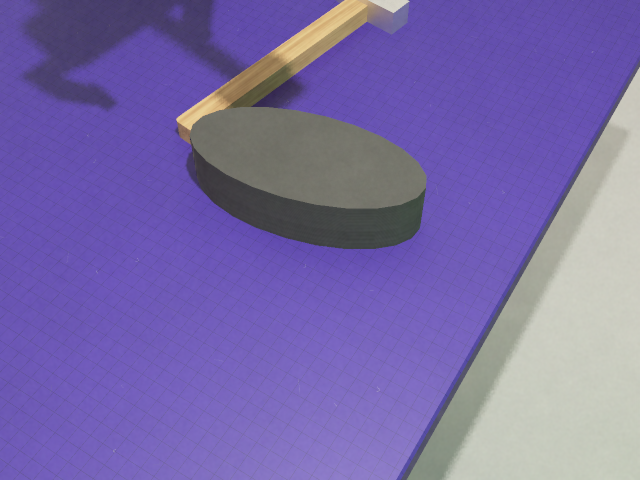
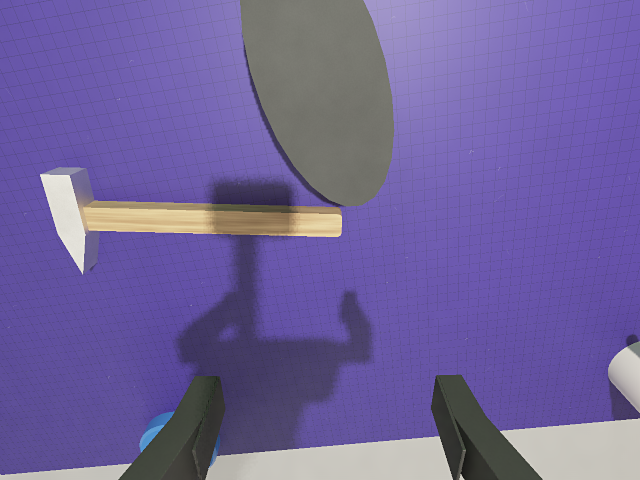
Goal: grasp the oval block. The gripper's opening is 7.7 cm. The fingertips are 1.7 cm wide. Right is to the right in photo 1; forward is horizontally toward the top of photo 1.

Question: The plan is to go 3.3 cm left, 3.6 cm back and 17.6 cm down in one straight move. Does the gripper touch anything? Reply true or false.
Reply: false
